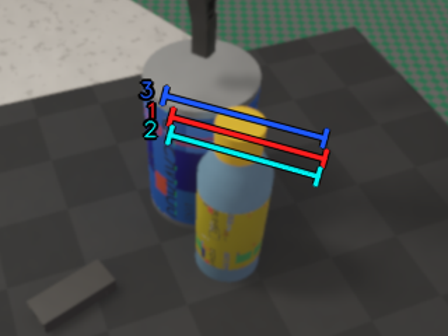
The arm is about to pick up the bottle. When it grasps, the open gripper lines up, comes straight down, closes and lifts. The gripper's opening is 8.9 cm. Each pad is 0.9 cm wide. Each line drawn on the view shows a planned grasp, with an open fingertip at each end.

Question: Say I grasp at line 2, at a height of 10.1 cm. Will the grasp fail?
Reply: No
